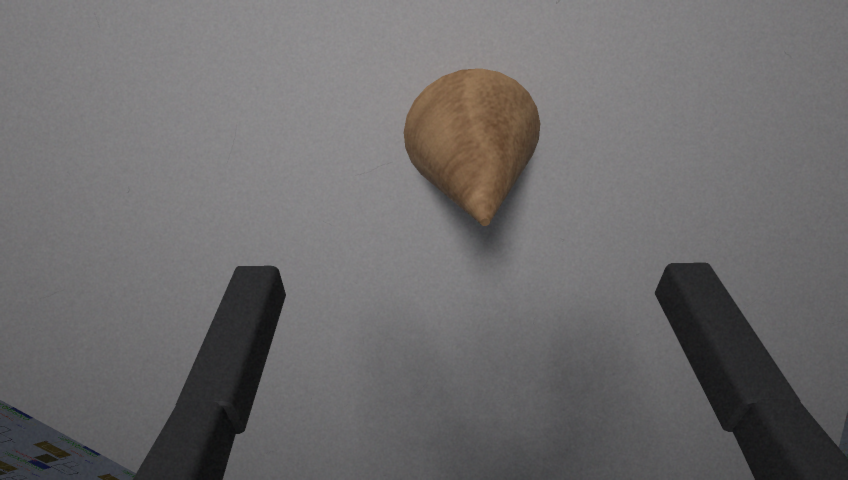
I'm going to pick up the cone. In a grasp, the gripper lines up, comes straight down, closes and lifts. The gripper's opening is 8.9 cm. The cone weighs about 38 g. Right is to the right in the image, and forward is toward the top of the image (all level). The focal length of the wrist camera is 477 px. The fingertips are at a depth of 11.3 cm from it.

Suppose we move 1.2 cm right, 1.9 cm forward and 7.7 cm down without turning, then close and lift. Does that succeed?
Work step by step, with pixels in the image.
Open fingertips: (360, 78) and (626, 75)
Their height above the table: 3.6 cm
Way in: clear.
Between the pads: nothing. They close 2.3 cm to the side of it.
Answer: No.

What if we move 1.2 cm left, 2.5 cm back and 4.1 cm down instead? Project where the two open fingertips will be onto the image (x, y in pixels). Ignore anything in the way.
(290, 247) and (553, 245)

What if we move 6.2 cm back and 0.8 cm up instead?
(315, 441) and (604, 440)
